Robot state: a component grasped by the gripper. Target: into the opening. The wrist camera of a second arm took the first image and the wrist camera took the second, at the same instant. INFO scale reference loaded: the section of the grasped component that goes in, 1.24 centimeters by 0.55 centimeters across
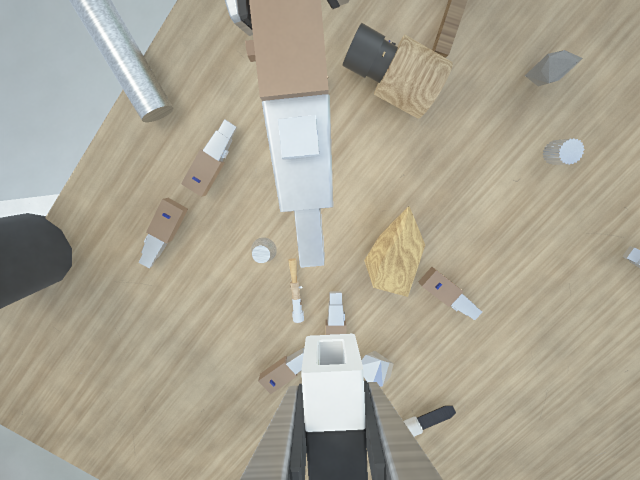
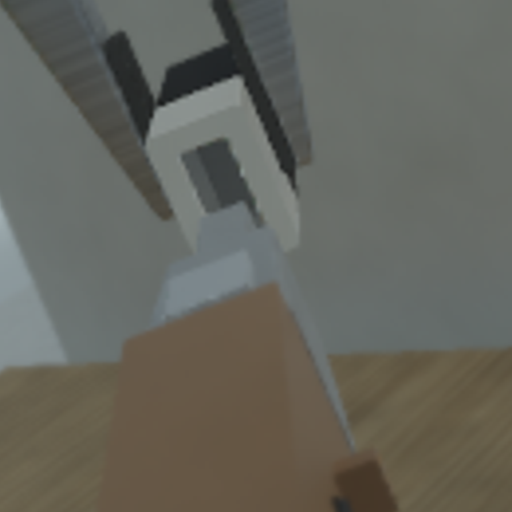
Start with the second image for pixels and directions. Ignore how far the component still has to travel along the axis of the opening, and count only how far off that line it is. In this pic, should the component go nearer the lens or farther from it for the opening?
Farther
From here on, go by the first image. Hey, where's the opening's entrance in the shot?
[331, 350]
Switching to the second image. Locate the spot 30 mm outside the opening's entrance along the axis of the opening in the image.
[213, 298]
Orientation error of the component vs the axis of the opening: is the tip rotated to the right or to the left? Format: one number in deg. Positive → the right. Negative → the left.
-1.9
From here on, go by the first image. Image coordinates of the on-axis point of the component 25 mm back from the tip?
[303, 153]
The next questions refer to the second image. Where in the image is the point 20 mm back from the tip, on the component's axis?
[247, 343]
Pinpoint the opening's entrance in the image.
[222, 193]
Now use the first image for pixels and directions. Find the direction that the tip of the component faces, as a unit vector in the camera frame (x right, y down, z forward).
[0.09, 0.99, 0.11]
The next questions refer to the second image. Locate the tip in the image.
[243, 258]
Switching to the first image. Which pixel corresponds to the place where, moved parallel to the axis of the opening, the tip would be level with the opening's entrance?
[318, 350]
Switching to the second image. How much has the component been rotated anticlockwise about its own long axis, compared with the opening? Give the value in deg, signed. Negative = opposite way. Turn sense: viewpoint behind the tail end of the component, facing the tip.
-0.7
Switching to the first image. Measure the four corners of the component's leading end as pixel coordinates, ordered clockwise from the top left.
[304, 259], [324, 257], [324, 265], [300, 267]
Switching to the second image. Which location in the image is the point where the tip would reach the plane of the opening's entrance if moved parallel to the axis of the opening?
[245, 187]
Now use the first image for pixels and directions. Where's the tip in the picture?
[313, 262]
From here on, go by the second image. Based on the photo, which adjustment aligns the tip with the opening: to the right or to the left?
left
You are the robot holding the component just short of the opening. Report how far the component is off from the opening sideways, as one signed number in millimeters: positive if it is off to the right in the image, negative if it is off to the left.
+3 mm
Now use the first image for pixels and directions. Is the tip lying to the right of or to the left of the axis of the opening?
left
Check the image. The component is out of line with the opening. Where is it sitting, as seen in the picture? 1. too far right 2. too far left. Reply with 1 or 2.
2
